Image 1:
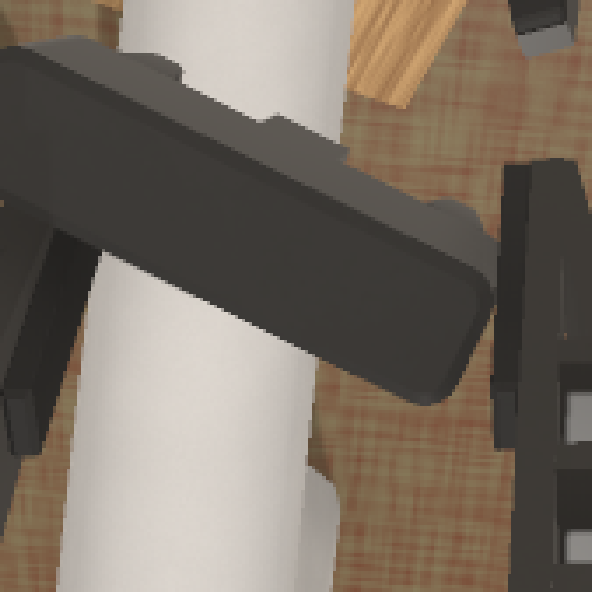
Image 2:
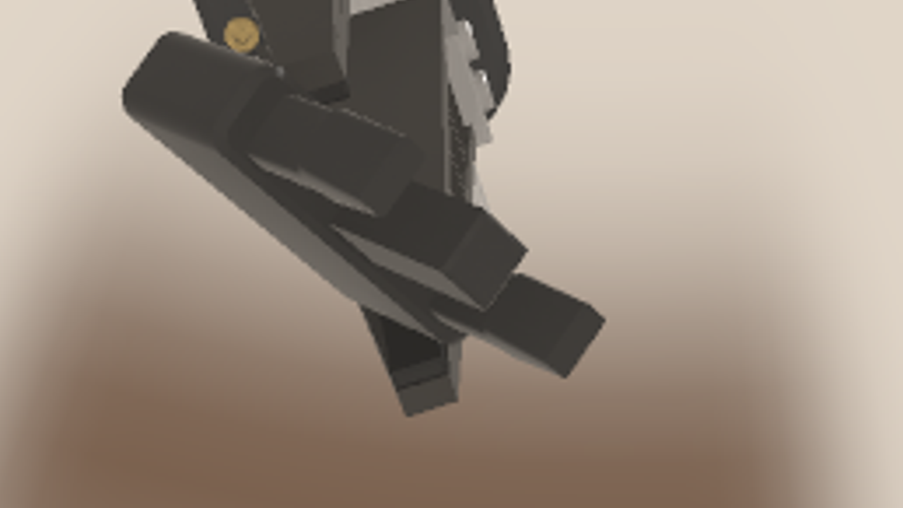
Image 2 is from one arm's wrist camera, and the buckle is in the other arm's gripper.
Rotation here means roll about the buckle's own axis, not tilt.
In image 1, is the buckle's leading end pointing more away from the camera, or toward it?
Away
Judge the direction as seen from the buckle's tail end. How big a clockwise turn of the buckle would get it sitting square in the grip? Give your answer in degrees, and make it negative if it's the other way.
-27
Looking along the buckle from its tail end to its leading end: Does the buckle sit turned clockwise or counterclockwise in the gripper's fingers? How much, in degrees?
27° clockwise
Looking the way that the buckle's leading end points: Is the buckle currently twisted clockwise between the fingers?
Yes
